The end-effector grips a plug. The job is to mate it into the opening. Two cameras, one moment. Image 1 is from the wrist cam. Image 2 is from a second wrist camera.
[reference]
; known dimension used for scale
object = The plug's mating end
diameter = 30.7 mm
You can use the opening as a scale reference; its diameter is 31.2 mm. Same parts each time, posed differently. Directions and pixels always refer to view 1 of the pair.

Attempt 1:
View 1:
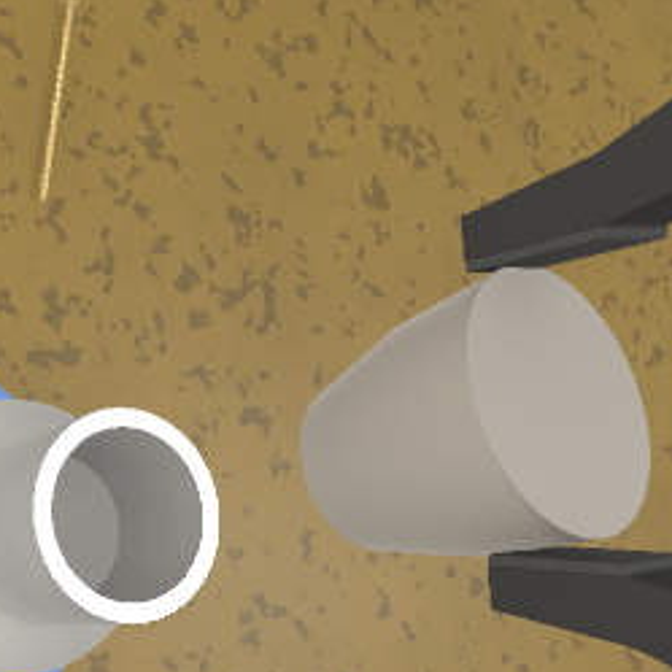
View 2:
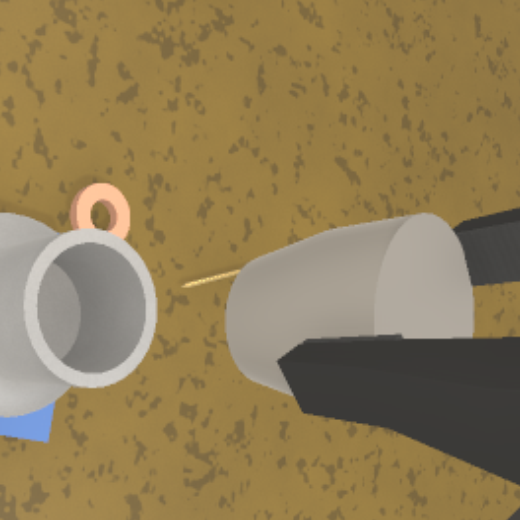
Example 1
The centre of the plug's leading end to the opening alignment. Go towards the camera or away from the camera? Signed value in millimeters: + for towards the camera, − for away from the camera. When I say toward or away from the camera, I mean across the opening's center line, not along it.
+6
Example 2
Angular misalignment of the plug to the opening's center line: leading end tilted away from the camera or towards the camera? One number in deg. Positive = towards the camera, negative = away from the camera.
+6
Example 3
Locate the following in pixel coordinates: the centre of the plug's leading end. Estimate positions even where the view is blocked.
(363, 467)

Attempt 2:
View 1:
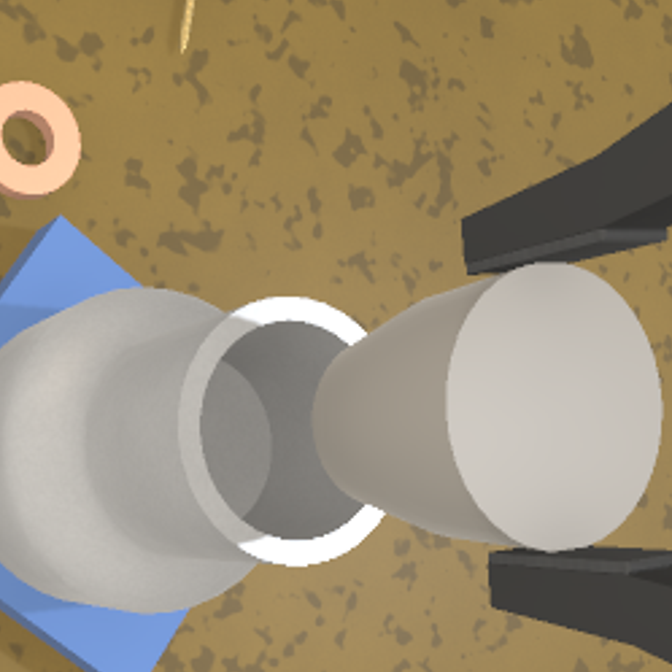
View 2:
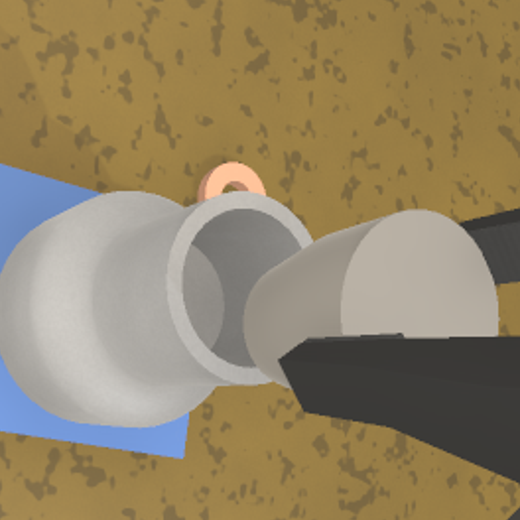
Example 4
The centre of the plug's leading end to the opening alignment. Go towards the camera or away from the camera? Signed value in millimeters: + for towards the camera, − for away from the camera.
+9
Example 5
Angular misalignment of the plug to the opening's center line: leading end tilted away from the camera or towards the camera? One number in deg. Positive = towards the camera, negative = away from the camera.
+1
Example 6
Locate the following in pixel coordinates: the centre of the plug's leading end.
(381, 422)

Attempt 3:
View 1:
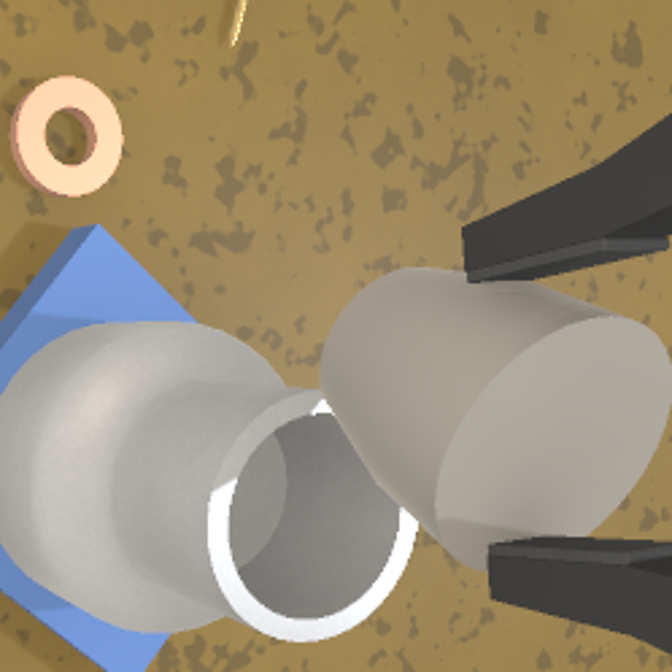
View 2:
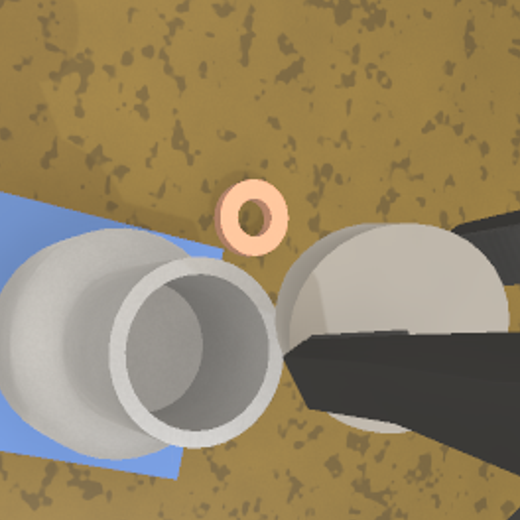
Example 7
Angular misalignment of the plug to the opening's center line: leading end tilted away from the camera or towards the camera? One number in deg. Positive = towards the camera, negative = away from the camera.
+4
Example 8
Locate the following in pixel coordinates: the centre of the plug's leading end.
(393, 349)

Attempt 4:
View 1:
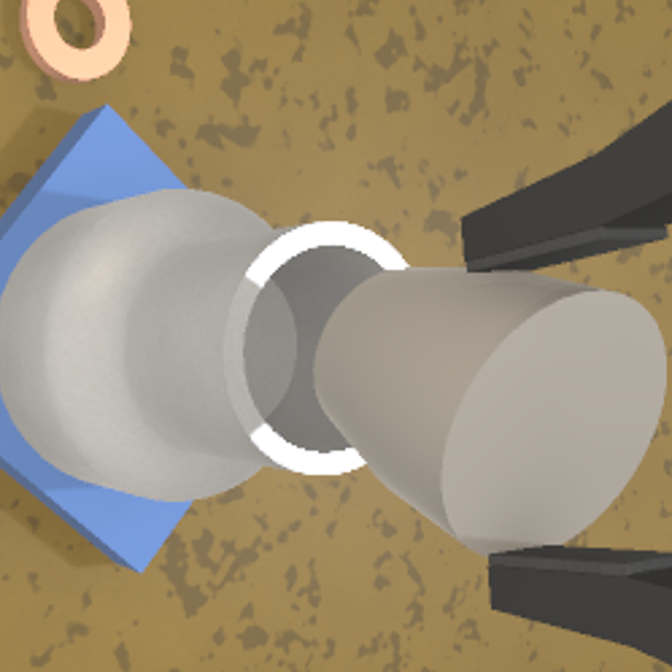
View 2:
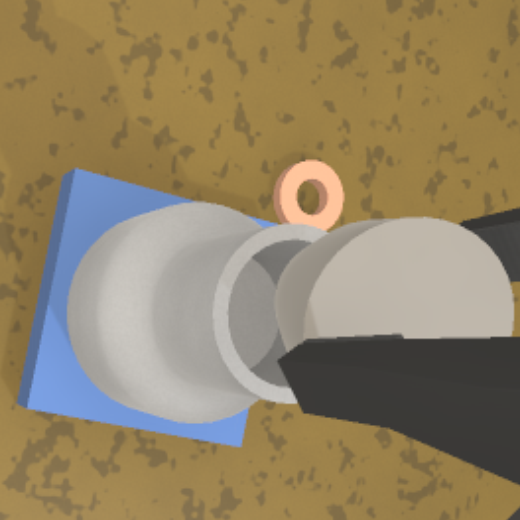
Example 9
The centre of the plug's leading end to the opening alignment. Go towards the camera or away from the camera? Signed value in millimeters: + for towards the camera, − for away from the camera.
-3
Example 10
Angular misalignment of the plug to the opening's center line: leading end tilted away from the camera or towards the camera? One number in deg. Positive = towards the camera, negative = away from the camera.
+1
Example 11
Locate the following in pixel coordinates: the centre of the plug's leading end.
(385, 352)

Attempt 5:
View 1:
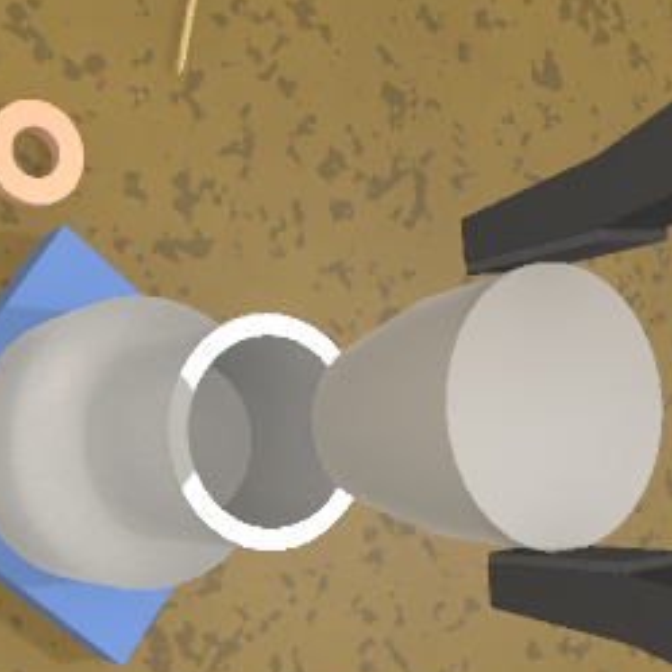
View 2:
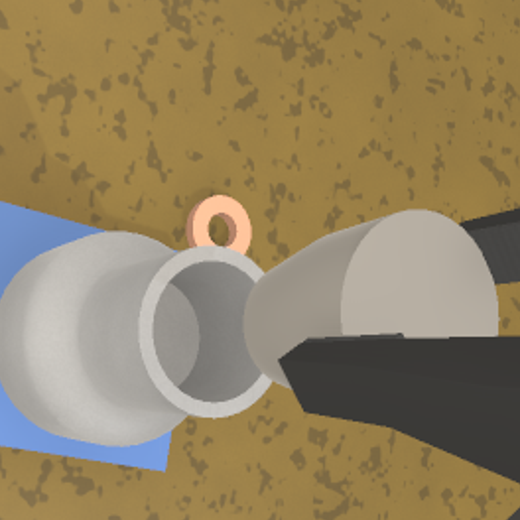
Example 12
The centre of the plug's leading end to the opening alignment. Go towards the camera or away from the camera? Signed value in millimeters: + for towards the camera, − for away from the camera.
0
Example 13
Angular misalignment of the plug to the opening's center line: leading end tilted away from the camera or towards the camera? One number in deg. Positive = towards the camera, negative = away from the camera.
0
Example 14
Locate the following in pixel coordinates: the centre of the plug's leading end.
(381, 422)
